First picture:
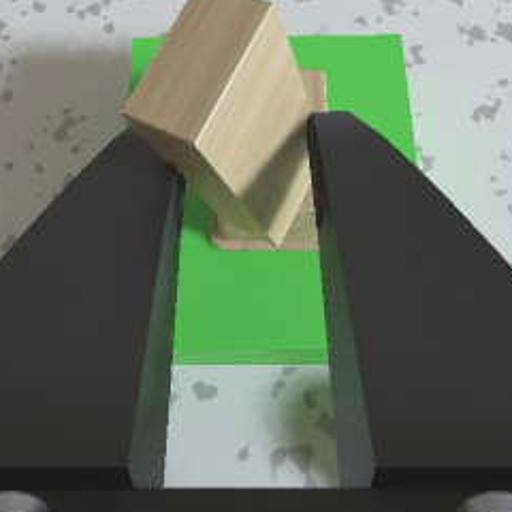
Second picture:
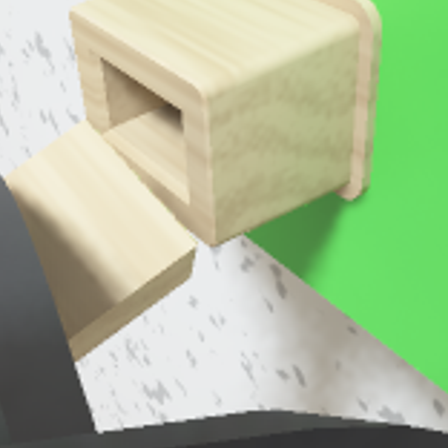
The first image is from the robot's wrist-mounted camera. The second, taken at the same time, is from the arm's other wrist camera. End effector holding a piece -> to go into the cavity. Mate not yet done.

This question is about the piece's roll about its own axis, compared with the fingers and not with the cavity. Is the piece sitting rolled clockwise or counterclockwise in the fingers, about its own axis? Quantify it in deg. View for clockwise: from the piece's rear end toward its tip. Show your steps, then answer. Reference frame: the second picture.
Across its tip, its midline runs from (89,139) to (196,260)
Square in the fingers, that would run from (96,163) to (192,237)
So it's rolled about 28° clockwise
Answer: 28° clockwise
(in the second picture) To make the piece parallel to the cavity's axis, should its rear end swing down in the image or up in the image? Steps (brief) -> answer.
Tip at (140,198)
10 mm back along its center line: (72,248)
If it were straight, that would be at (65,232)
The difference has a component of 17.8 px down in the image
At about 8.65 px/mm, that's 17.8 / 8.65 = 2.1 mm
Its rear end leans asin(2.1 / 10) = 12° that way, so its tip points up in the image
Answer: up
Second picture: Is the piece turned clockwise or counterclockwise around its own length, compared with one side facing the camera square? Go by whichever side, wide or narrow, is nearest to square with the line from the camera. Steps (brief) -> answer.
Across its tip, its midline runs from (89,139) to (196,260)
Square to the camera, that would run from (90,129) to (191,266)
So it's rolled about 19° counterclockwise
Answer: counterclockwise
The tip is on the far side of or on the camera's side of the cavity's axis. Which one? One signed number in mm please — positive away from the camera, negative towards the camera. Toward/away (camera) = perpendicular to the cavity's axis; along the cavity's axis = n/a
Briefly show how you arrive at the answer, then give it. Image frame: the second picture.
The second picture: tip at (140,198), cavity at (137,124)
The first picture: tip at (277,188), cavity at (272,136)
Let g be the gap along the axis, d the offset away from the second picture's camera, and s the offset downward in the second picture
s ≈ 8.4 mm
In the second picture it looks 2.7 mm out along the axis: 0.92 g + 0.4 d - 0.02 s = 2.7
In the first picture it looks 1.5 mm across the axis (right is positive): -0.66 d - 0.75 s = 1.5
Solving: g = 8.3 mm, d = -11.8 mm
Answer: -11.8
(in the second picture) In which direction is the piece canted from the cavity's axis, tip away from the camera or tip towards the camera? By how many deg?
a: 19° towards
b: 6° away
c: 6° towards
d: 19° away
c
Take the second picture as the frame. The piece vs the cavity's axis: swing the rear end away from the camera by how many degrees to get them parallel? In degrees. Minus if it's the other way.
-6
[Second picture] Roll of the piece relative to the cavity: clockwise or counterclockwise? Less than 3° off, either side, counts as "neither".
clockwise
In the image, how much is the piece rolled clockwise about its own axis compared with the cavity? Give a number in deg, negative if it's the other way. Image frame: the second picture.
29
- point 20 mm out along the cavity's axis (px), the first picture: (276,87)
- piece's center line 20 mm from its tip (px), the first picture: (253,148)
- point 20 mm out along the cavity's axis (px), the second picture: (0,184)
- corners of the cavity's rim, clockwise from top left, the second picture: (93,58), (177,115), (184,194), (104,131)
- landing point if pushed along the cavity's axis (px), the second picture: (201,170)
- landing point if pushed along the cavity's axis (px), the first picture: (275,203)
